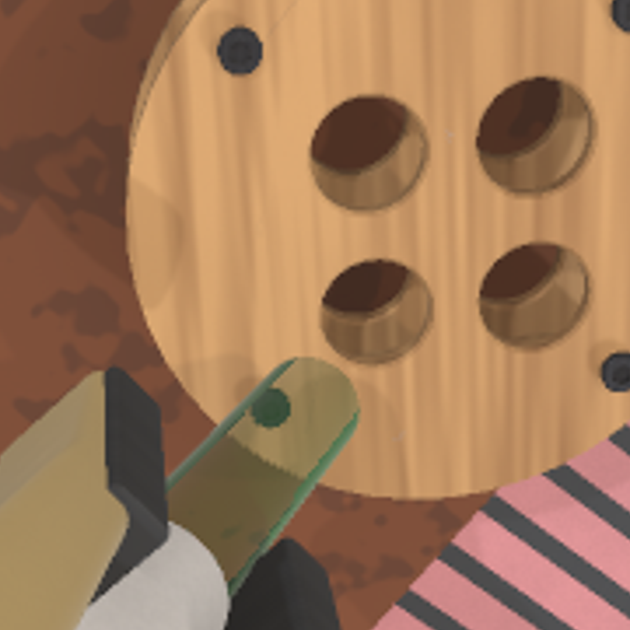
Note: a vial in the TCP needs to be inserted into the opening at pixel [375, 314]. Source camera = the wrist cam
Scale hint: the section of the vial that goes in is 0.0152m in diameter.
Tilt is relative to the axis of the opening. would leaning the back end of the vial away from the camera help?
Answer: yes
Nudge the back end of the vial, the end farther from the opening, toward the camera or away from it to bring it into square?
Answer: Away from it
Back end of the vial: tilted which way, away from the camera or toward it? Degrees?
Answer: Toward the camera, 11°
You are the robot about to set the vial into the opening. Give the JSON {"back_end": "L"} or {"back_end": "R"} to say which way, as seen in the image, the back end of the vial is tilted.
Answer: {"back_end": "L"}
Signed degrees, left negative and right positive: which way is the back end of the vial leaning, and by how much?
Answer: -18°
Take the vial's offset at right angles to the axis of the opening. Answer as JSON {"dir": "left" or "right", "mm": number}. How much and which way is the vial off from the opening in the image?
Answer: {"dir": "left", "mm": 12.7}
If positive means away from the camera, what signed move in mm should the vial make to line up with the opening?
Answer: -5.4 mm
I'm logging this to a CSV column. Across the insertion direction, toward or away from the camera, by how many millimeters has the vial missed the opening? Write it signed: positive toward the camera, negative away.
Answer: -5.4
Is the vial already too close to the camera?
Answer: No
